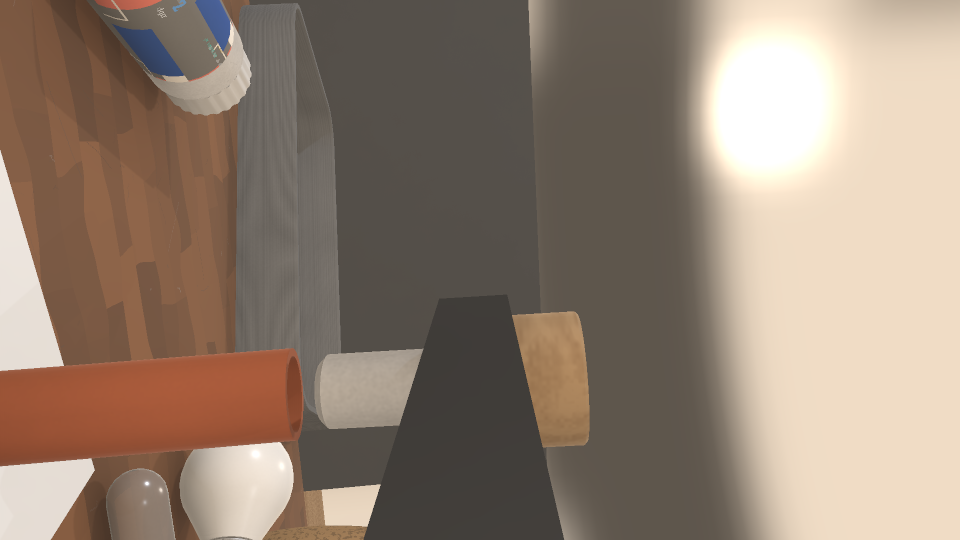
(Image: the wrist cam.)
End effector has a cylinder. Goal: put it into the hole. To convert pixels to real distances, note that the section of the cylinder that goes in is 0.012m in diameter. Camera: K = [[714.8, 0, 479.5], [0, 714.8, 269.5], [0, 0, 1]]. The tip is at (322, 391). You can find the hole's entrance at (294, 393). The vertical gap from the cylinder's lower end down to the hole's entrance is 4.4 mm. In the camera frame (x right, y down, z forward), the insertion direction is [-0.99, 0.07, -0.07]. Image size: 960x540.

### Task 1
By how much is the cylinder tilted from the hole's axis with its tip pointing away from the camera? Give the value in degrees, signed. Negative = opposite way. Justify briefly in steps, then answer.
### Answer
If it were straight, the cylinder would be seen about 81° from end-on
It's seen about 75° from end-on
Its back end leans 81 - 75 = 6° nearer to the camera, so its tip points further from the camera
Answer: 6
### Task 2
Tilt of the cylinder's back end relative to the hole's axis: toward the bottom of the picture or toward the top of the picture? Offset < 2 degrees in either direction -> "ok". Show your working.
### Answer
Tip at (322, 391)
30 mm back along its center line: (507, 381)
If it were straight, that would be at (506, 376)
The difference has a component of 4.6 px toward the bottom of the picture
At about 6.22 px/mm, that's 4.6 / 6.22 = 0.7 mm
Its back end leans asin(0.7 / 30) = 1° that way, so its tip points toward the top of the picture
Answer: ok
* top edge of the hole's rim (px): (293, 356)
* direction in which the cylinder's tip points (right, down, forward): [-1.00, 0.06, 0.04]
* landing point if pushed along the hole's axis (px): (294, 394)
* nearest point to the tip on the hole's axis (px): (322, 391)
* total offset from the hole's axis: 0.0 mm
